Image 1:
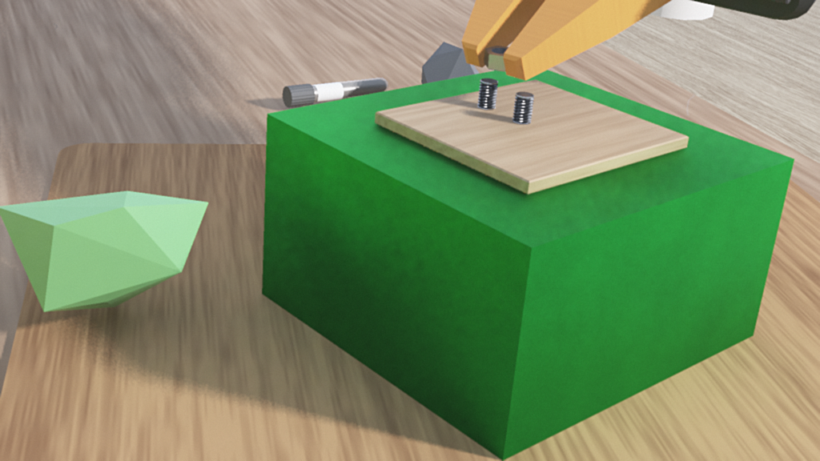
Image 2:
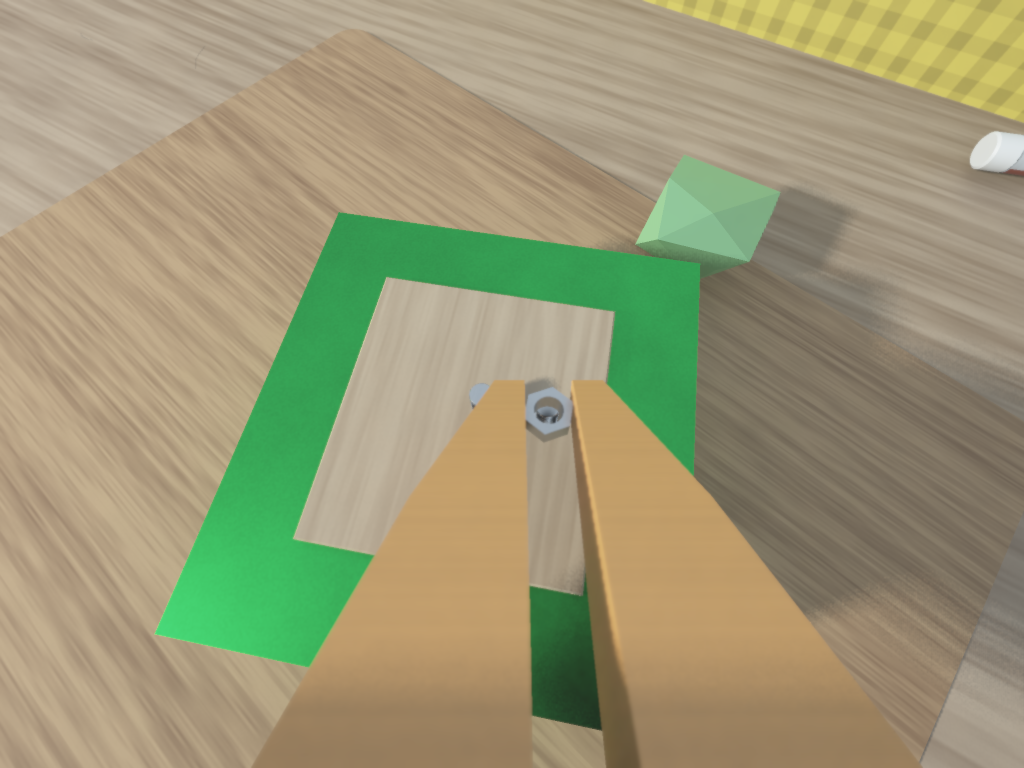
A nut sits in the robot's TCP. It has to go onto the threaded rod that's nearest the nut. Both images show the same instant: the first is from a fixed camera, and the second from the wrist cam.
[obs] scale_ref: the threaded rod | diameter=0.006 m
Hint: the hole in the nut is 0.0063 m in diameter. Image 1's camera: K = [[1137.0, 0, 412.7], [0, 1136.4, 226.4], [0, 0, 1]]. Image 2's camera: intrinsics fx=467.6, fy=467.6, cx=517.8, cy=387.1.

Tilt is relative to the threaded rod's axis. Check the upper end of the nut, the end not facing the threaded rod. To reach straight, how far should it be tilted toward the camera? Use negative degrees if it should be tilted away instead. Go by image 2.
4°

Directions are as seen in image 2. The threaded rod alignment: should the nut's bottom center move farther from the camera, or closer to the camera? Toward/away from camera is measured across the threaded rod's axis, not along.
Farther

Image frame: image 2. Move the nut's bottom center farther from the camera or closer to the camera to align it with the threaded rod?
Farther
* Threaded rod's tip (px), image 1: [489, 80]
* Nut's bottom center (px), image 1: [500, 66]
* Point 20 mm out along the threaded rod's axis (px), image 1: [496, 18]
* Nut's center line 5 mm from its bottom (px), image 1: [501, 51]
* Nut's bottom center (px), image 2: [547, 419]
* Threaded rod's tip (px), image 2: [547, 405]
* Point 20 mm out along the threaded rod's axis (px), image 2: [553, 367]
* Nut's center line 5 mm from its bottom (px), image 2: [548, 410]
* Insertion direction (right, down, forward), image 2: [0.00, 0.40, 0.92]
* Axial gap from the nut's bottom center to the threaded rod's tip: 4 mm
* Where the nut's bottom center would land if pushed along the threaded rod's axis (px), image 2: [546, 425]
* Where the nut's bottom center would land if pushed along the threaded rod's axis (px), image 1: [499, 78]

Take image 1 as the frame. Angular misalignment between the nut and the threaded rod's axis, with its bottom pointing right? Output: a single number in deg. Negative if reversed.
2

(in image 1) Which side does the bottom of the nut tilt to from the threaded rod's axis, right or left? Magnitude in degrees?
Right, 2 deg
